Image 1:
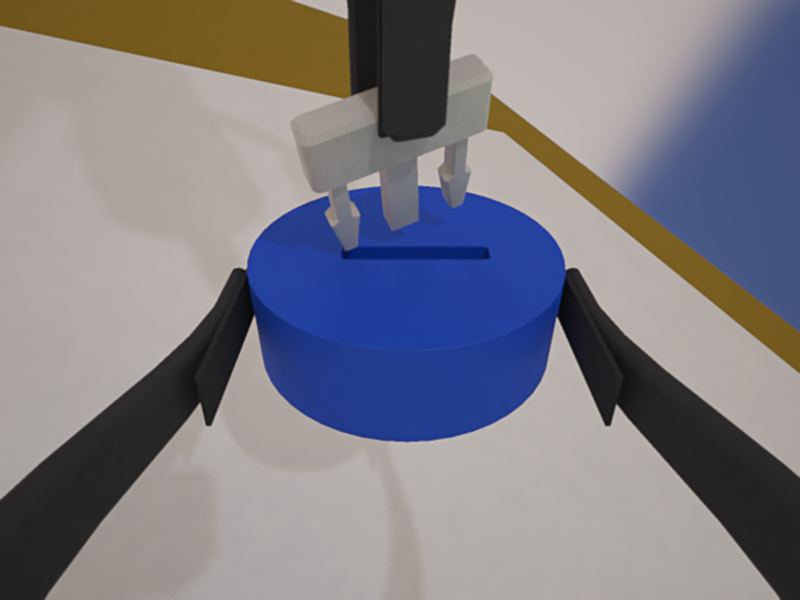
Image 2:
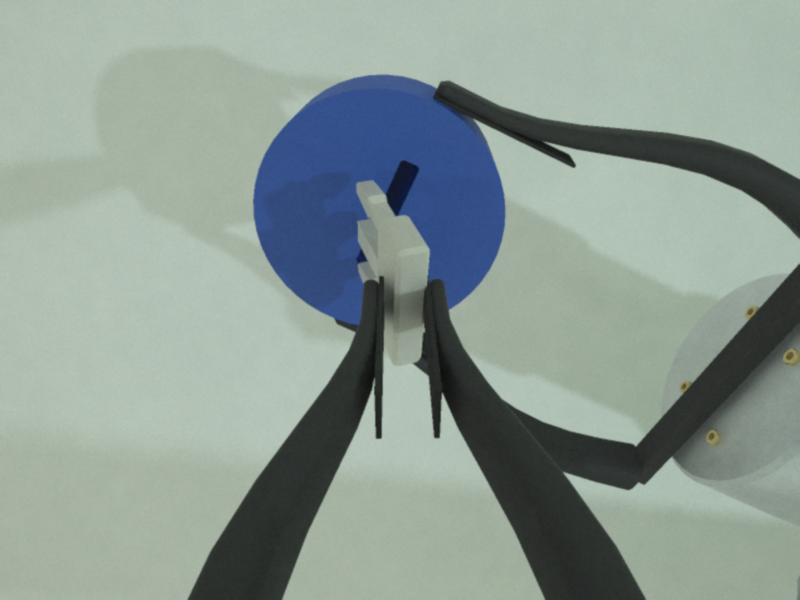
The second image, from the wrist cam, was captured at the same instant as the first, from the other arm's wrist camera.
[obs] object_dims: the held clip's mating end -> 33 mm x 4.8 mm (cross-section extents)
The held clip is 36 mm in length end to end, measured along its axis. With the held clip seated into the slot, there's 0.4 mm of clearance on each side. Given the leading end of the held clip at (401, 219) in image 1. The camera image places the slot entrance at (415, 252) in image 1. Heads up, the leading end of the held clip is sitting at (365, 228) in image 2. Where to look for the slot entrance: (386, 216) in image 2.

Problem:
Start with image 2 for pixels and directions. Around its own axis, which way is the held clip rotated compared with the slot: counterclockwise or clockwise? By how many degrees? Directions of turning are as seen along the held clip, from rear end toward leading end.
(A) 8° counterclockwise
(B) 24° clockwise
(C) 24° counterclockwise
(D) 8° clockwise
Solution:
C
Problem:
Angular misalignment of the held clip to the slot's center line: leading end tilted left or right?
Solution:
left
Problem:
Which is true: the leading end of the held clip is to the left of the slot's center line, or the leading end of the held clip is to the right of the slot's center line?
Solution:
left
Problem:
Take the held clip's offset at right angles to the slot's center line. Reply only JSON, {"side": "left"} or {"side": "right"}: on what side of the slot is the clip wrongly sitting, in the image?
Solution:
{"side": "left"}
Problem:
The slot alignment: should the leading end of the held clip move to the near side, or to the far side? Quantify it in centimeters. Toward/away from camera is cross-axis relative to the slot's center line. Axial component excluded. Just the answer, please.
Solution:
near side, 0.23 cm
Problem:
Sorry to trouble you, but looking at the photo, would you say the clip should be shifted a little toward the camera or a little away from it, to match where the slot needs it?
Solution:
toward
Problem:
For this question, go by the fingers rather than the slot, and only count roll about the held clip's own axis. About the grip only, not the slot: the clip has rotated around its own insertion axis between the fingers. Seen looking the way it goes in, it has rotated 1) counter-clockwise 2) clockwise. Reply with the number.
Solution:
2
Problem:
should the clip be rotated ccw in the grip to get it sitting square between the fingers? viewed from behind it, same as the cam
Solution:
yes
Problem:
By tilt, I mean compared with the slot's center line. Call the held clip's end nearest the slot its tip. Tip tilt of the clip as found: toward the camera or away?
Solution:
As found, the tip is tilted 8° toward the camera.
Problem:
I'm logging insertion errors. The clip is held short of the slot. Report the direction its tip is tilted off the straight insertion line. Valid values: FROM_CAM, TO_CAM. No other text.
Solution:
TO_CAM
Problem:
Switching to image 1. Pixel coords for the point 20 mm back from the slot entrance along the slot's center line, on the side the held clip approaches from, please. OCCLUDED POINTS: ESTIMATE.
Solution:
(417, 170)
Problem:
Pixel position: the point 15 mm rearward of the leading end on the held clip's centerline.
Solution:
(398, 175)
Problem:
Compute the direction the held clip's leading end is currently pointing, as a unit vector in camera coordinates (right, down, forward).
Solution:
[0.05, 0.48, 0.87]
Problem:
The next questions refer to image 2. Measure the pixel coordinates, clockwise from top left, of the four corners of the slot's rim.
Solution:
(401, 158), (420, 167), (372, 269), (355, 261)
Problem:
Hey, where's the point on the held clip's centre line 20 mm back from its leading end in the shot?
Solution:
(389, 272)
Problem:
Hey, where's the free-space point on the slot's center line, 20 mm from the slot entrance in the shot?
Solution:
(381, 245)
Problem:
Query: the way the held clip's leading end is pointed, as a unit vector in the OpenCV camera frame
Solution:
[-0.33, -0.64, 0.69]
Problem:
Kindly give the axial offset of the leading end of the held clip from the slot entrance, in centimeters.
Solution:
0.63 cm
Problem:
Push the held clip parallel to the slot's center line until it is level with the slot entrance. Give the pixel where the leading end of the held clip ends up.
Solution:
(367, 220)
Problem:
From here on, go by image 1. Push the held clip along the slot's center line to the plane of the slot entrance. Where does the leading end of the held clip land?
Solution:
(401, 243)
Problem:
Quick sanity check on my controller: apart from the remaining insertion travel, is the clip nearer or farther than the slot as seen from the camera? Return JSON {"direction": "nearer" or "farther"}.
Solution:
{"direction": "farther"}
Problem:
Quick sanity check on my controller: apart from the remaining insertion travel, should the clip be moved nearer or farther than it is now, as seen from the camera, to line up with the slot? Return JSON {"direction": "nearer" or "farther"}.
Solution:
{"direction": "nearer"}
